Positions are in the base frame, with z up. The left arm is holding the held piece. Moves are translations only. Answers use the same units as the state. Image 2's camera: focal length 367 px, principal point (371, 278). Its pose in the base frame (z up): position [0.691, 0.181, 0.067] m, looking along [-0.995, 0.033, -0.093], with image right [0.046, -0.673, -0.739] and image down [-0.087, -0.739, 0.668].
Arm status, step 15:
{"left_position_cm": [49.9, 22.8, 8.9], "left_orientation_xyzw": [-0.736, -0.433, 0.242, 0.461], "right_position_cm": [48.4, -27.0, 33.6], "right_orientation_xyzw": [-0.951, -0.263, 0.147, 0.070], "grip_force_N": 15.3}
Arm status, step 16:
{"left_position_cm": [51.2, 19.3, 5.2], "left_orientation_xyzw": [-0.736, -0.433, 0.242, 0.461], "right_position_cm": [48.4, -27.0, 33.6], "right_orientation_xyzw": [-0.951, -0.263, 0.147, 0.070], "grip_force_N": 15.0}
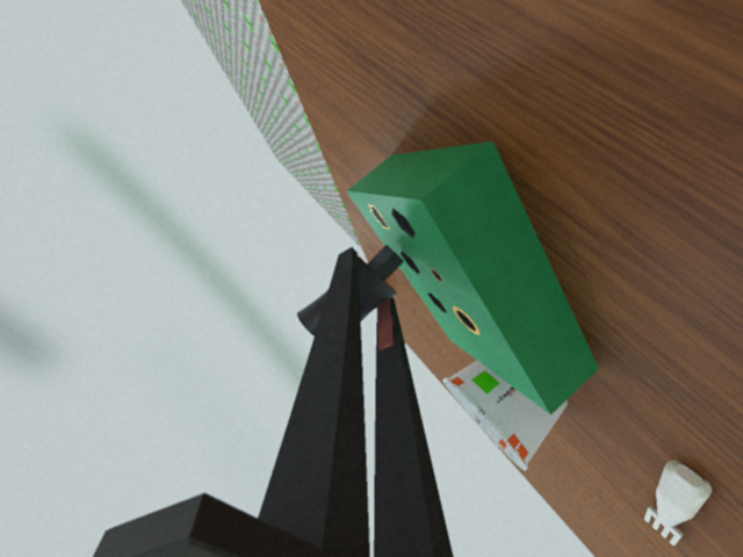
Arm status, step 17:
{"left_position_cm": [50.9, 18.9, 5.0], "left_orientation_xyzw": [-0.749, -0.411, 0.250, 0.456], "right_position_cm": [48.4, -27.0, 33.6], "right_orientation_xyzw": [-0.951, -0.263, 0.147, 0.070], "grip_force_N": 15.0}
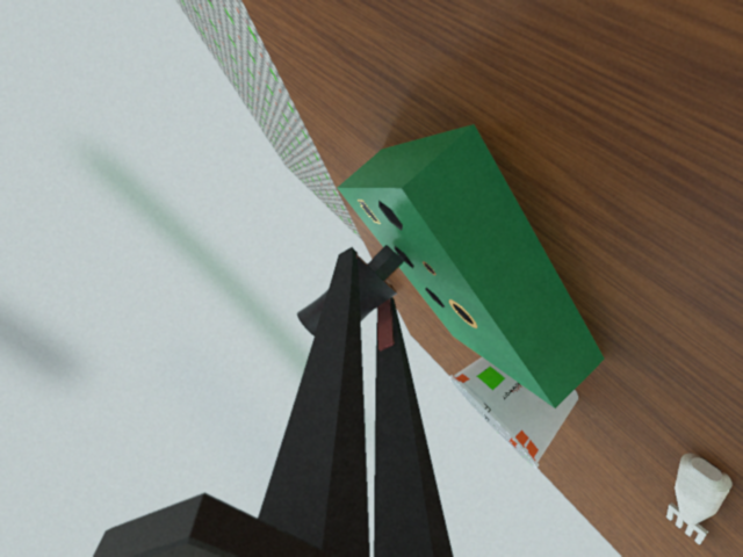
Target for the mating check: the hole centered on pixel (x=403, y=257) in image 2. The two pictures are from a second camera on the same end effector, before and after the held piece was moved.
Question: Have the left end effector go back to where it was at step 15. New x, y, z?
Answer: [49.9, 22.8, 8.9]

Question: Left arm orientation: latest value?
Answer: [-0.749, -0.411, 0.250, 0.456]

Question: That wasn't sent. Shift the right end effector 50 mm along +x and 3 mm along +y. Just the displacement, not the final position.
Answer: [5.0, 0.3, 0.0]
